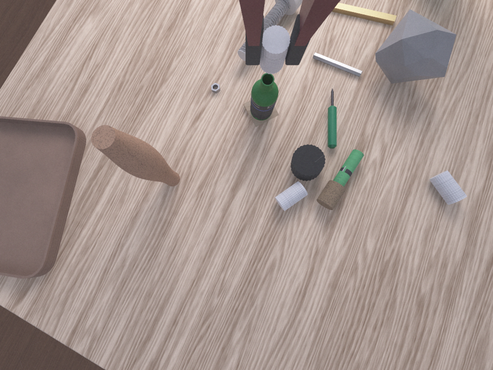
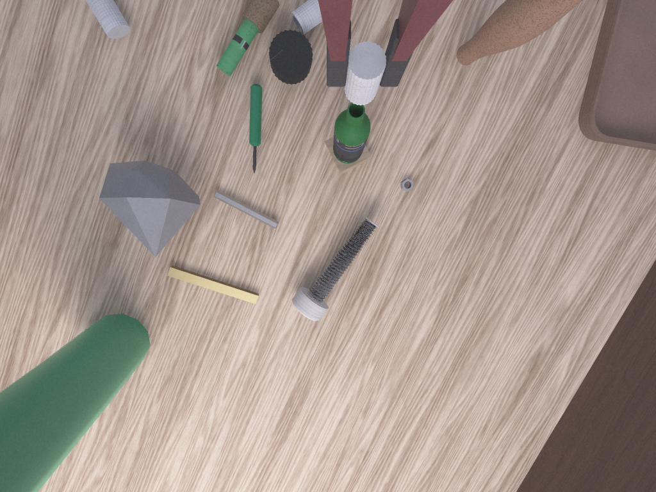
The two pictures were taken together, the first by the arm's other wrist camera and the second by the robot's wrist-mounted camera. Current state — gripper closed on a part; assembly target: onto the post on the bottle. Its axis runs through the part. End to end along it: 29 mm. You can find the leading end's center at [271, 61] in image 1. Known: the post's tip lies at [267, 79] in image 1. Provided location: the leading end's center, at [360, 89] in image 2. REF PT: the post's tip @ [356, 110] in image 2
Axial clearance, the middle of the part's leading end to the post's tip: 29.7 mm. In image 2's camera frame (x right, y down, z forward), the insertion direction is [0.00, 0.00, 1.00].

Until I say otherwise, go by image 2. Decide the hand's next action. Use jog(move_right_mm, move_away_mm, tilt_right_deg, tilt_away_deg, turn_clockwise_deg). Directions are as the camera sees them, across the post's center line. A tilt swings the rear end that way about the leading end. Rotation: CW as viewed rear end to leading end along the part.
jog(0.1, 0.4, 0, 0, 0)
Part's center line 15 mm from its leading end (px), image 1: [273, 51]
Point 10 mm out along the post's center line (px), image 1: [268, 74]
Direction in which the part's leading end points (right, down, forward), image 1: [0.01, 0.00, 1.00]
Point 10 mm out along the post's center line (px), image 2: [357, 103]
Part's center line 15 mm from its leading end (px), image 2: [363, 75]
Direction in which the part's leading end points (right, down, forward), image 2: [-0.01, 0.00, 1.00]
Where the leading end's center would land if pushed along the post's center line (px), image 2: [356, 110]
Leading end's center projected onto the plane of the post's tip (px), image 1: [267, 78]
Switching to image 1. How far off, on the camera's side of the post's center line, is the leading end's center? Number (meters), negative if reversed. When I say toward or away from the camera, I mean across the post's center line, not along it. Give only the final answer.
-0.0004
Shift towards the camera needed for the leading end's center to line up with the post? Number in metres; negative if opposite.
+0.0004
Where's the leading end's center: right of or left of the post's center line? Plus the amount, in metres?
0.0001 m right
